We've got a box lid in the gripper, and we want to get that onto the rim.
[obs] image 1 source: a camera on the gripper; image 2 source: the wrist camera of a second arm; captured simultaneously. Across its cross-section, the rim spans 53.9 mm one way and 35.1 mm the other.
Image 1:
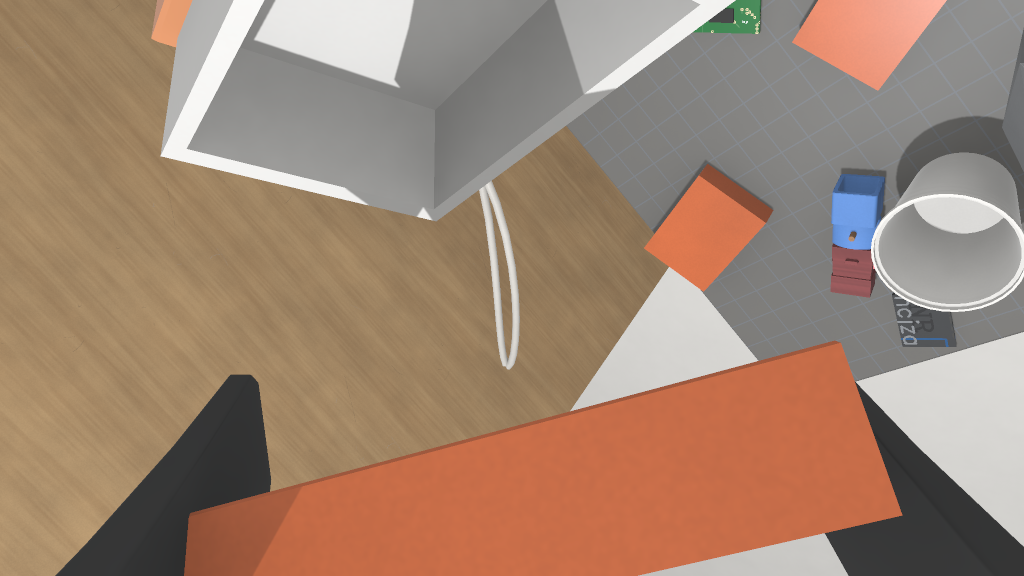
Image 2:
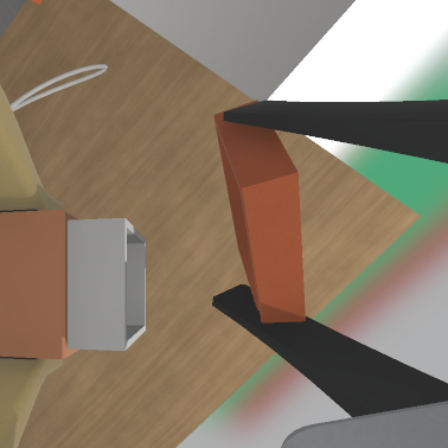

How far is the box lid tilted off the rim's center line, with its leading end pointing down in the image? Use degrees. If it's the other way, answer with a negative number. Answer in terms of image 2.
13
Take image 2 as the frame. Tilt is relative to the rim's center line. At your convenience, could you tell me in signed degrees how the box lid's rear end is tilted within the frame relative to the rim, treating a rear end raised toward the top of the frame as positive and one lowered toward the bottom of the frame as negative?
+13°
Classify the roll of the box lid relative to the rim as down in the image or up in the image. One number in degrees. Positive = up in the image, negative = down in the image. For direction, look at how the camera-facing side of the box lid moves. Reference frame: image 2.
43
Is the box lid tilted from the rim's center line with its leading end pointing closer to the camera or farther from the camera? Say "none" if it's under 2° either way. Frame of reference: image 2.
Farther
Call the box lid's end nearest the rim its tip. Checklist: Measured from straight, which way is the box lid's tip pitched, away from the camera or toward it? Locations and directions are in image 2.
The tip is pitched 3° away from the camera.
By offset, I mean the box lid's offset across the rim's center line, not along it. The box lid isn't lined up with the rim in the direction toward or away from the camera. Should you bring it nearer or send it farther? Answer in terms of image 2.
Nearer
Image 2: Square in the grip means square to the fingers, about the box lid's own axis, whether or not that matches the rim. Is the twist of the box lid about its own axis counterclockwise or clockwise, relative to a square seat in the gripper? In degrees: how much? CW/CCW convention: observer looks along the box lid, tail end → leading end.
Counterclockwise, 14°
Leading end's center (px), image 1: [522, 439]
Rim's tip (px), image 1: [407, 86]
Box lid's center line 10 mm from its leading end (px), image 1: [546, 535]
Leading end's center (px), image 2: [239, 226]
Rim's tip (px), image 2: [137, 284]
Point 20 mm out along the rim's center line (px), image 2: [202, 284]
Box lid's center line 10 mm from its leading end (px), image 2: [272, 217]
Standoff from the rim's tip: 32 mm
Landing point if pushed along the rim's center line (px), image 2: [140, 229]
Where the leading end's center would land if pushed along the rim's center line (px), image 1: [516, 171]
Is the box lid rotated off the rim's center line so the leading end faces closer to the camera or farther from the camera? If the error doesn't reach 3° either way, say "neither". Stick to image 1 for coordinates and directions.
Closer
